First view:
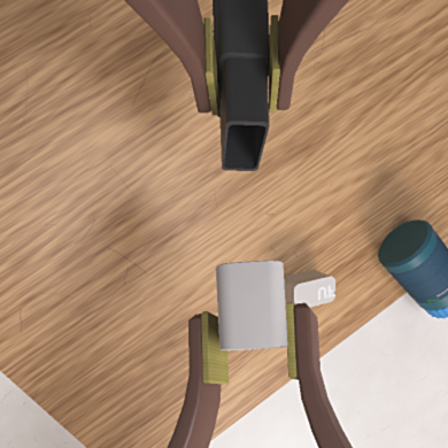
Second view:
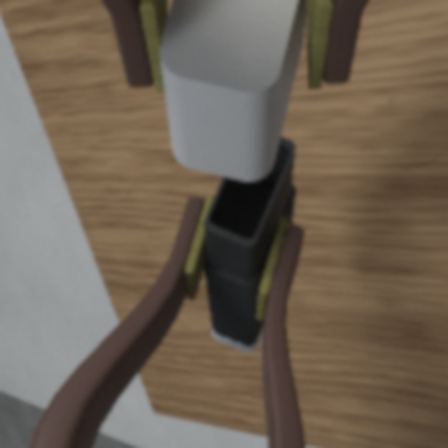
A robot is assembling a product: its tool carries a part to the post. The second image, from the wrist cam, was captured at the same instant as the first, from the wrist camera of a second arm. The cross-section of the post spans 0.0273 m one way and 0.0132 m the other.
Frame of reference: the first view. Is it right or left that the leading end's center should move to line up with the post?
Left

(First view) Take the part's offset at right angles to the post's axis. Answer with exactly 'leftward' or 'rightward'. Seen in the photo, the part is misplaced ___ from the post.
rightward

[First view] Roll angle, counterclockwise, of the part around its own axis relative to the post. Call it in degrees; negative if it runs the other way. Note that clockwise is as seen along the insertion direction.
10

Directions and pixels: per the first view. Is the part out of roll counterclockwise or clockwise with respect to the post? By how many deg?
Counterclockwise, 10 degrees

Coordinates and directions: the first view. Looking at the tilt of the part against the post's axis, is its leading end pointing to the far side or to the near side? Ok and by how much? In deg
Near side, 5 degrees

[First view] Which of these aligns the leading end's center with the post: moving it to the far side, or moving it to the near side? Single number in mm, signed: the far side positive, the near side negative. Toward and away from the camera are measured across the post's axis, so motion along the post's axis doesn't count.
5.7

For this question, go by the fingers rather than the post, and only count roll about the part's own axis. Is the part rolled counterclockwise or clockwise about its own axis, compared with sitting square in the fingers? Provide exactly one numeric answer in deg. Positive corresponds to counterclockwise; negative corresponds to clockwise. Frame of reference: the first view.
-14
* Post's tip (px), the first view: (243, 148)
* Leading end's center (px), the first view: (251, 273)
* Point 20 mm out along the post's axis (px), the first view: (246, 207)
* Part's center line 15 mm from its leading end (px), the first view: (253, 322)
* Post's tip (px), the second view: (249, 185)
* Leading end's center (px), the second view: (238, 93)
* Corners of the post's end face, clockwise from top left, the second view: (246, 121), (298, 143), (252, 249), (200, 227)
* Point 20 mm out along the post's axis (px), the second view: (250, 137)
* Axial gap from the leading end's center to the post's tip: 43.6 mm
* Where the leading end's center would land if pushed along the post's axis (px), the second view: (240, 207)
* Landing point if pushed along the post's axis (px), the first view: (245, 138)
